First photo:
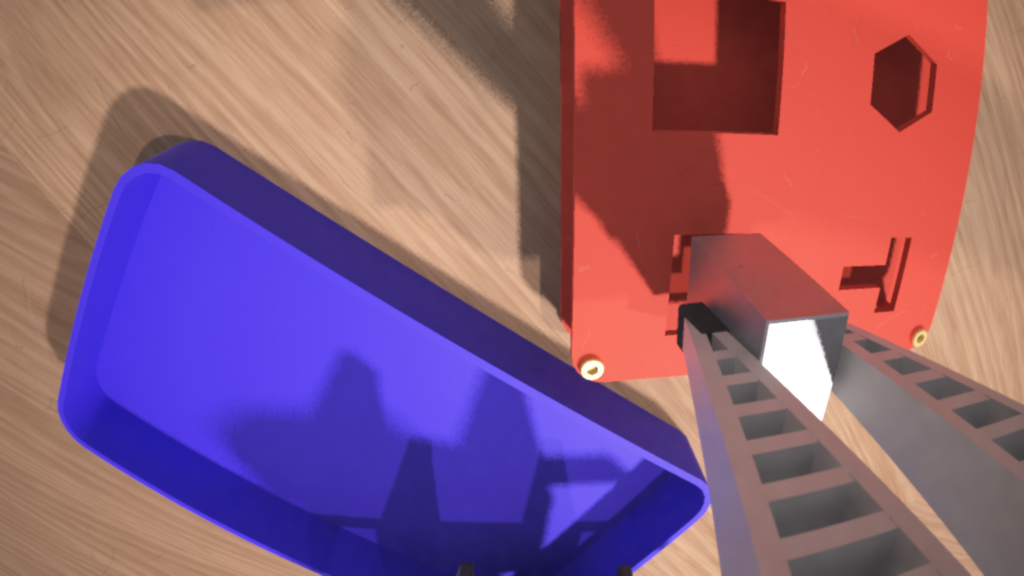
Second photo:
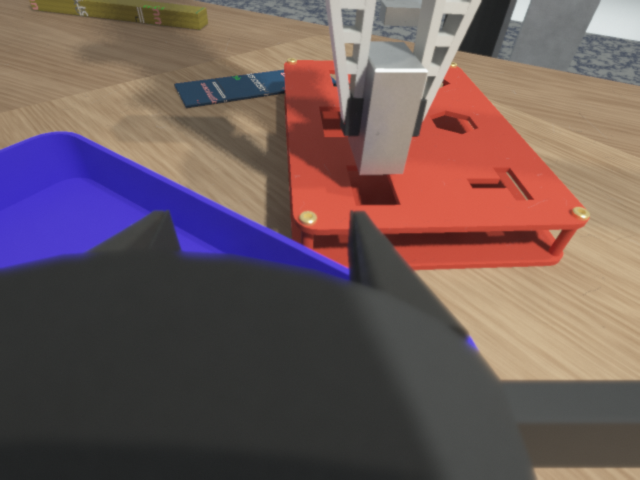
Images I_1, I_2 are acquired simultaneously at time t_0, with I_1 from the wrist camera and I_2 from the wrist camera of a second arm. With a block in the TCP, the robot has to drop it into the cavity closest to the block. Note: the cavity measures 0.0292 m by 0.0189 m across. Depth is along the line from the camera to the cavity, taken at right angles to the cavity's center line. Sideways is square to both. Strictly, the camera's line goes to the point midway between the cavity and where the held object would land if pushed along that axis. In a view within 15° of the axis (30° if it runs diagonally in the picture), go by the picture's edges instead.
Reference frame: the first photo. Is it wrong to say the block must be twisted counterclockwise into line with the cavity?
Yes

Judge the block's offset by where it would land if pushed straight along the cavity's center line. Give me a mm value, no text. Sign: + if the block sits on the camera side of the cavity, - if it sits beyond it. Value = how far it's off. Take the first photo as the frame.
3.6

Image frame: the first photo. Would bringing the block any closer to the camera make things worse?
Yes

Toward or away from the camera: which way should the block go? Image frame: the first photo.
Away from the camera

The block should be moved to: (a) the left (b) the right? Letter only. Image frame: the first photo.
a

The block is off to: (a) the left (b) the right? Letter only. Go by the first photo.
b

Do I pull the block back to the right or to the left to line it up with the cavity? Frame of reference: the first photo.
left
